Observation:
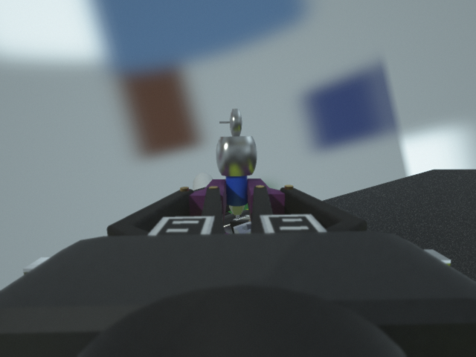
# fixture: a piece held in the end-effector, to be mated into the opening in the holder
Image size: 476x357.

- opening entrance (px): (249, 226)
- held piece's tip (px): (237, 213)
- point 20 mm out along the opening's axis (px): (242, 198)
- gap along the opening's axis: 10 mm
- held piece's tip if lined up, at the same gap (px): (245, 211)
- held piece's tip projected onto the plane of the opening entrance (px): (240, 227)

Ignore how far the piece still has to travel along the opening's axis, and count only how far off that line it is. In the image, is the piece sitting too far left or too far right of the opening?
Left

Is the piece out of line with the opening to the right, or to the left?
left

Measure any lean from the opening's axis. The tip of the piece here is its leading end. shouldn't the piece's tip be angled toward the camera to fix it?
yes

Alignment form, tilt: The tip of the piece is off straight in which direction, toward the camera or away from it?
The tip is off straight by 4° away from the camera.

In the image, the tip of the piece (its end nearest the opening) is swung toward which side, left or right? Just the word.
left

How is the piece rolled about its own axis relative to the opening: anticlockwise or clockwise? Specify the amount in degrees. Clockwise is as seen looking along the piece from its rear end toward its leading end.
Hard to tell from this view: somewhere between 26 degrees clockwise and 4 degrees anticlockwise. A closer look or another angle would help.
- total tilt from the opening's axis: 13 degrees
